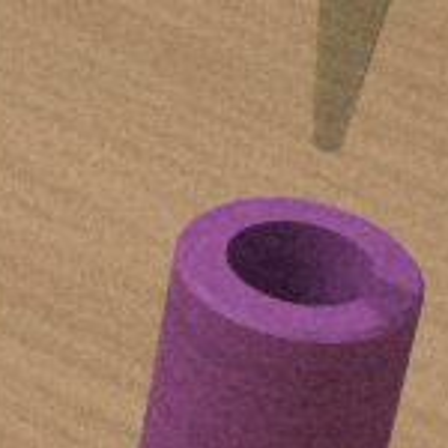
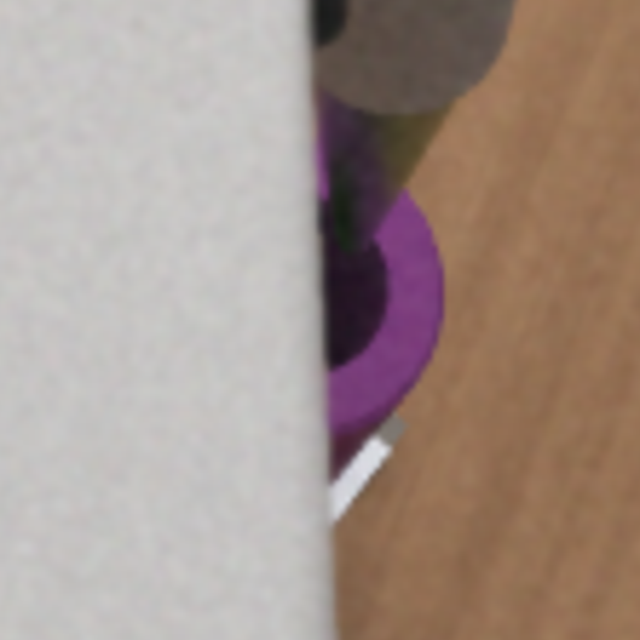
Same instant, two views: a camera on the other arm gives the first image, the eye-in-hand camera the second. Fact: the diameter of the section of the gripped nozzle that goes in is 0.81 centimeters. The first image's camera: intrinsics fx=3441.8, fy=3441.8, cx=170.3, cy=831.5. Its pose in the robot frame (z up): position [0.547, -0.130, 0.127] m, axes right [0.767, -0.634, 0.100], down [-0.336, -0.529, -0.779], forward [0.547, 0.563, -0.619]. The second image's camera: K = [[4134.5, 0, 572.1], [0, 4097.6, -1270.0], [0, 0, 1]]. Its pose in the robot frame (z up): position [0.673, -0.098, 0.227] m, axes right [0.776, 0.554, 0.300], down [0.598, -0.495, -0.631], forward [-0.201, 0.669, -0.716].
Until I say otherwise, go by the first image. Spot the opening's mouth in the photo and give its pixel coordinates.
(301, 263)

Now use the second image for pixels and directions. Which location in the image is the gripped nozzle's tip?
(354, 238)

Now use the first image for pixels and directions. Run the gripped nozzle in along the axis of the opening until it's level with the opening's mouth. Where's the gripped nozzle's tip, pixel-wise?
(303, 254)

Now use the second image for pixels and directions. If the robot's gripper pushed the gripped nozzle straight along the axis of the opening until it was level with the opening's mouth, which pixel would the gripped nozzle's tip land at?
(322, 283)

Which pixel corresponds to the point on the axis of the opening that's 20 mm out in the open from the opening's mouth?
(395, 150)

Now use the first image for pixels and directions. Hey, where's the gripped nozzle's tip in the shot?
(327, 142)

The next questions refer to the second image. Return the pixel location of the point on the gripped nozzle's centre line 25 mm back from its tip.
(388, 52)

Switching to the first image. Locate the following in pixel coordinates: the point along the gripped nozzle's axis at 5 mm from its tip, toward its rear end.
(340, 69)

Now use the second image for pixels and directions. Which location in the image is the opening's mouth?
(302, 283)

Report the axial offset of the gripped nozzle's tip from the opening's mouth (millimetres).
7.2 mm

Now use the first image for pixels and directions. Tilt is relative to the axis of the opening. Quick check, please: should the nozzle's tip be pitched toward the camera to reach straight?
Yes
